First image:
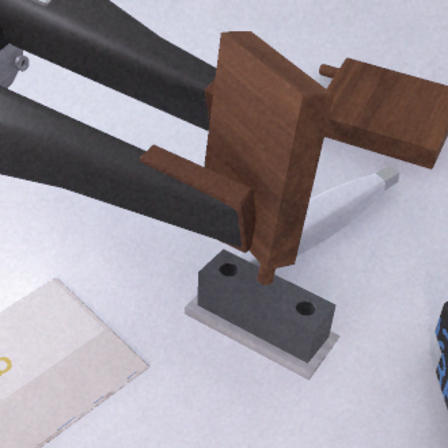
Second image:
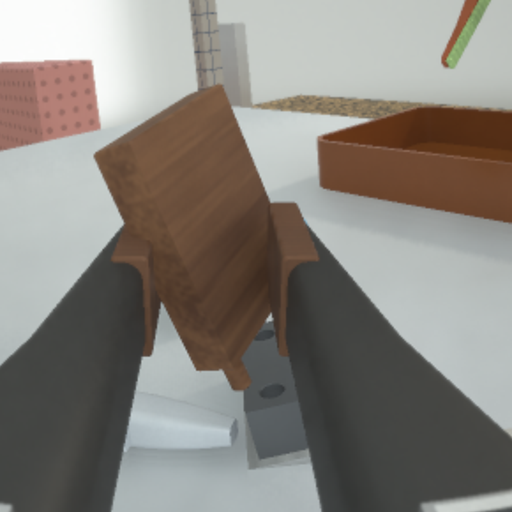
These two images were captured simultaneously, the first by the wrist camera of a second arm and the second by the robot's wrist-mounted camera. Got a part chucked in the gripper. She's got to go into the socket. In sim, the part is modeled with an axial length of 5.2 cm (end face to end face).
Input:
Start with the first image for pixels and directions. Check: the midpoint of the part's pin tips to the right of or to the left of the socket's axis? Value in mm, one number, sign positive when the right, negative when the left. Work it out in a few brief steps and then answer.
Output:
Leading end at [240, 255], socket at [266, 288]
Gap along the axis ≈ 7.7 mm
Pushed straight in, it lands at [239, 276]
Its miss has a component of 28.8 px to the left
Scale that way ≈ 3.76 px/mm
Offset = 28.8 / 3.76 = 7.7 mm
Answer: -7.7
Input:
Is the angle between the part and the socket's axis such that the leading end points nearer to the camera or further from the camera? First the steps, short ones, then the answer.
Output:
If it were straight, the part would be seen about 49° from end-on
It's seen about 56° from end-on
Its tail end leans 56 - 49 = 7° further from the camera, so its leading end points nearer to the camera
Answer: nearer
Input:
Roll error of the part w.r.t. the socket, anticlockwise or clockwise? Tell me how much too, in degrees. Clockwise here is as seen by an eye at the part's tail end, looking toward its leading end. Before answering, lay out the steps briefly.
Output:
Across its leading end, its midline runs from [234, 256] to [247, 253]
Matched to the socket, that would run from [236, 258] to [244, 251]
So it's rolled about 28° clockwise
Answer: 28° clockwise
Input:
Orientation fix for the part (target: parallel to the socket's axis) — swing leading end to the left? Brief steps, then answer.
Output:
Leading end at [240, 255]
50 mm back along its center line: [273, 68]
If it were straight, that would be at [256, 78]
The difference has a component of 15.9 px to the right
At about 4.66 px/mm, that's 15.9 / 4.66 = 3.4 mm
Its tail end leans asin(3.4 / 50) = 4° that way, so its leading end points to the left
Answer: no
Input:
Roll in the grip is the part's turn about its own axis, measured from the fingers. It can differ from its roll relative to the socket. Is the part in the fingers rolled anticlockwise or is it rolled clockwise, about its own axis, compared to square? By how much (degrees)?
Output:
28° clockwise
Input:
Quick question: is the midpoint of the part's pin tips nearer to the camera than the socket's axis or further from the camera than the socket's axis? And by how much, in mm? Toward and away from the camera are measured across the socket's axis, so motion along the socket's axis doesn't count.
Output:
3.3 mm further
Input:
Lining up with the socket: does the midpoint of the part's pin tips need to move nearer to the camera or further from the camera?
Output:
nearer
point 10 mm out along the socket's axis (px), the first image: [270, 260]
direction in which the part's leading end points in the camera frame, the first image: [-0.18, 0.76, 0.63]
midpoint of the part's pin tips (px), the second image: [266, 349]
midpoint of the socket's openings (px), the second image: [267, 360]
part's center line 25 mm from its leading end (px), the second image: [219, 243]
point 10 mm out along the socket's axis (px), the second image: [257, 322]
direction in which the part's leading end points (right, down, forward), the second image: [0.38, 0.91, 0.18]
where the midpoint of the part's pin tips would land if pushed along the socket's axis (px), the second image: [274, 379]
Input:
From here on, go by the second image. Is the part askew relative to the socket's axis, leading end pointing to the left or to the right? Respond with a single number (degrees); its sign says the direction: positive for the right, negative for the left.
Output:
+8
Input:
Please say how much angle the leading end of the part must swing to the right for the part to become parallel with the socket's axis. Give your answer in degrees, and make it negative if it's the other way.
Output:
-8
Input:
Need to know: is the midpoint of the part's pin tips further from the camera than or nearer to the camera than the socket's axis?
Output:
nearer
